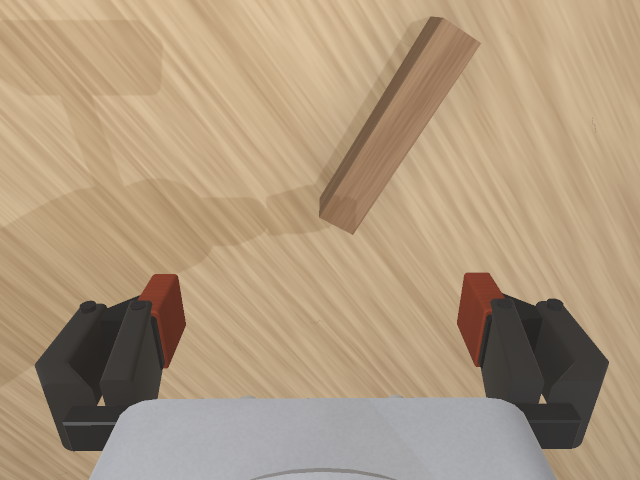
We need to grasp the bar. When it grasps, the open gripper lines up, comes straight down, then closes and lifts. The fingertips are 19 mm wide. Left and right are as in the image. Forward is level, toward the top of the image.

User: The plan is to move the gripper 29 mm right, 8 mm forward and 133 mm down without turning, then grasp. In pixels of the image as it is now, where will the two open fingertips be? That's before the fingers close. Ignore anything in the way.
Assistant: (287, 163) and (450, 162)

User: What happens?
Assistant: It's held firmly, and lifts cleanly.

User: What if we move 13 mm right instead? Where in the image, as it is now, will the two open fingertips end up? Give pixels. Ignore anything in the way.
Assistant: (220, 300) and (497, 299)

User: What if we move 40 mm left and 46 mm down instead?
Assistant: (117, 241) and (340, 240)

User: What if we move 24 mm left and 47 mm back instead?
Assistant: (138, 401) and (384, 399)

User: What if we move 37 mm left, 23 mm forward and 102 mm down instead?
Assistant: (156, 153) and (341, 152)
